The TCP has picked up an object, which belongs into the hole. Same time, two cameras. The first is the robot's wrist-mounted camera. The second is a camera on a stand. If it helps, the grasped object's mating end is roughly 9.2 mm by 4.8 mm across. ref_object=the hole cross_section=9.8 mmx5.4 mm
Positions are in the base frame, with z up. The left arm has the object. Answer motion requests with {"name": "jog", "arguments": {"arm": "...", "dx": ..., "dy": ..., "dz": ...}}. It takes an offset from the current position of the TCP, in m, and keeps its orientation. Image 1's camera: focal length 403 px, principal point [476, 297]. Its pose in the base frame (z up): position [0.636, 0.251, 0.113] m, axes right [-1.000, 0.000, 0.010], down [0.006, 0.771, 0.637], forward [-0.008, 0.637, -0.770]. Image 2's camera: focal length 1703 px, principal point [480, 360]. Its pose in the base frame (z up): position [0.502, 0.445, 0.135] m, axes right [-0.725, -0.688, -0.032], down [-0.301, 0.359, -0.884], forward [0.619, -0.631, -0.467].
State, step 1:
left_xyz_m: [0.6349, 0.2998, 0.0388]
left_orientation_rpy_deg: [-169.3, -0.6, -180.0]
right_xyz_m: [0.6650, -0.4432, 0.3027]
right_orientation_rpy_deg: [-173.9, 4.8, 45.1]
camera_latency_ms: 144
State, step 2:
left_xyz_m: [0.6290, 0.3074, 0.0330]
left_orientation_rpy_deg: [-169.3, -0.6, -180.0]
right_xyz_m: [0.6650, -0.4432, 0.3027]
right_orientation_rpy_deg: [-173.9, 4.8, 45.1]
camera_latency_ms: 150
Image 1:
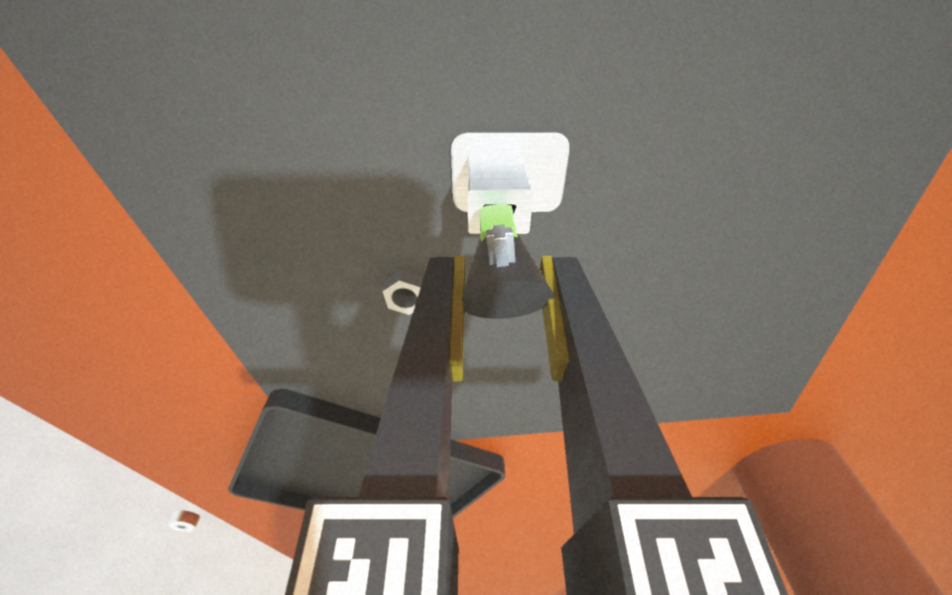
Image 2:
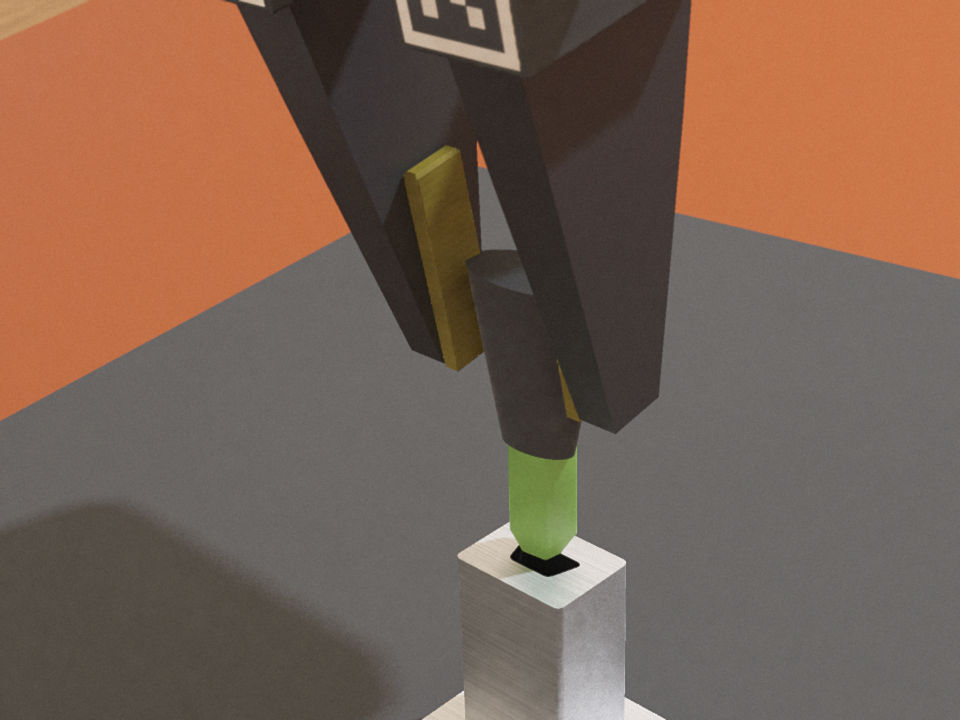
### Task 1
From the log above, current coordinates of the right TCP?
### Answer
[0.6650, -0.4432, 0.3027]
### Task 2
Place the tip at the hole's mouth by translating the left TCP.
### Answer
{"name": "jog", "arguments": {"arm": "left", "dx": -0.0014, "dy": 0.0012, "dz": -0.0002}}
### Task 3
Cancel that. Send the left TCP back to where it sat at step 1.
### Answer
{"name": "jog", "arguments": {"arm": "left", "dx": 0.0059, "dy": -0.0076, "dz": 0.0058}}
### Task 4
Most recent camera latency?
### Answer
150 ms
